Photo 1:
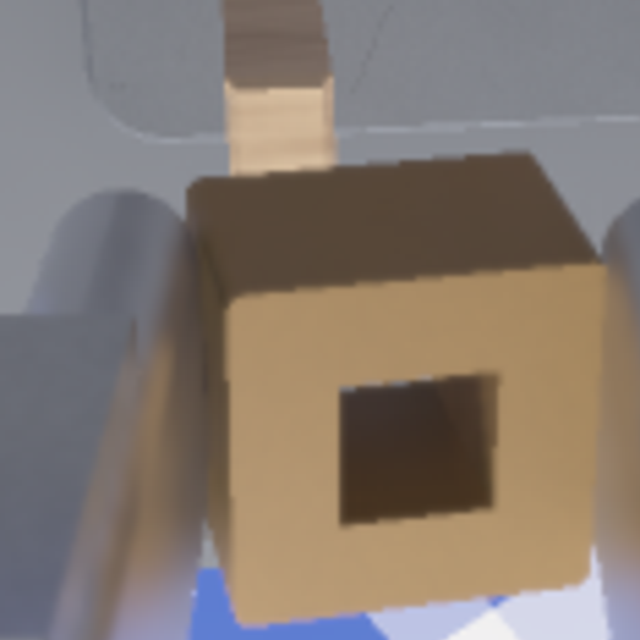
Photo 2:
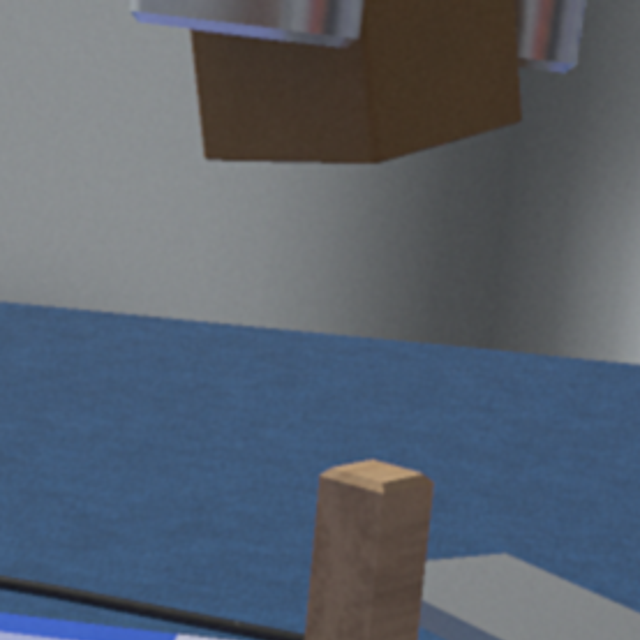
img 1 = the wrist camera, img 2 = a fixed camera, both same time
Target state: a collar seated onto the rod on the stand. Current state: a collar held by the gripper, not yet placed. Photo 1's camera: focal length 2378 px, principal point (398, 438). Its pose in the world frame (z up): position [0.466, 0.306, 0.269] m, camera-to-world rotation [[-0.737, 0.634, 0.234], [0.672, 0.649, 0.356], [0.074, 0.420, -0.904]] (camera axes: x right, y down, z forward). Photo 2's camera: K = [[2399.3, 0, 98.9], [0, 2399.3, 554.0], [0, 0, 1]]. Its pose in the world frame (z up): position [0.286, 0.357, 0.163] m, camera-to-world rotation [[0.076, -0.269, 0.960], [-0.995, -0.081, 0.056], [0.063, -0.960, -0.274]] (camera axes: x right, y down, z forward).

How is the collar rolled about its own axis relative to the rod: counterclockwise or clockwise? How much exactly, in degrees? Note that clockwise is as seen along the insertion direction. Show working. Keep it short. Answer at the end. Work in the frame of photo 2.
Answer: Across its leading end, its midline runs from (277, 140) to (454, 142)
Matched to the rod, that would run from (275, 140) to (455, 142)
So it's rolled about 2° clockwise
So: Clockwise, 2°
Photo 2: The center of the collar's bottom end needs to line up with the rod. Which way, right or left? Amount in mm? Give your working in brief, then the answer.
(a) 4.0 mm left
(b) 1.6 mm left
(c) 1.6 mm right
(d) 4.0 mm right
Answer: Leading end at (362, 141), rod at (377, 470)
Gap along the axis ≈ 29.2 mm
Pushed straight on, it lands at (332, 470)
Its miss has a component of 45.3 px left
Scale that way ≈ 11.22 px/mm
Offset = 45.3 / 11.22 = 4.0 mm
So: d
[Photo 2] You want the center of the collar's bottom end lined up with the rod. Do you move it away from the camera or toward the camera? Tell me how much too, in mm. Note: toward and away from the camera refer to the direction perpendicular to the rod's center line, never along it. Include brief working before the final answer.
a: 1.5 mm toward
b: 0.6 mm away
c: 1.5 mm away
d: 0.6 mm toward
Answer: Photo 2: leading end at (362, 141), rod at (377, 470)
Photo 1: leading end at (361, 322), rod at (281, 130)
Let g be the gap along the axis, d the offset away from photo 2's camera, and s the offset to the right in photo 2
s ≈ -4.0 mm
In photo 2 it looks 28.1 mm out along the axis: 0.97 g + 0.23 d = 28.1
In photo 1 it looks 3.5 mm across the axis (right is positive): -0.81 d - 0.58 s = 3.5
Solving: g = 29.3 mm, d = -1.5 mm
So: c
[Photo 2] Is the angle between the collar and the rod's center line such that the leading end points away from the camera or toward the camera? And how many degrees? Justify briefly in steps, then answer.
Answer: If it were straight, the collar would be seen about 84° from end-on
It's seen about 82° from end-on
Its back end leans 84 - 82 = 2° toward the camera, so its leading end points away from the camera
So: Away, 2°
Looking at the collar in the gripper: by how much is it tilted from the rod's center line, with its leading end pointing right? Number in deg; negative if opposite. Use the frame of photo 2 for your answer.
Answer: 11
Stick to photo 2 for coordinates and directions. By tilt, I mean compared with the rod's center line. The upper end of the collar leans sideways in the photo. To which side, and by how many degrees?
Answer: Left, 11°
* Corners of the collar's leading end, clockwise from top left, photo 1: (183, 176), (537, 147), (521, 453), (193, 489)
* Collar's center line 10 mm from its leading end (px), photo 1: (400, 410)
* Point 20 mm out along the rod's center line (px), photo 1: (291, 232)
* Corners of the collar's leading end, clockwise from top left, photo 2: (199, 161), (351, 120), (527, 121), (375, 165)
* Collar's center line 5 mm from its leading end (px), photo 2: (357, 83)
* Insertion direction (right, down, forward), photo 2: [-0.06, 0.96, 0.27]
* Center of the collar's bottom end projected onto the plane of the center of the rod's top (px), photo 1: (336, 160)
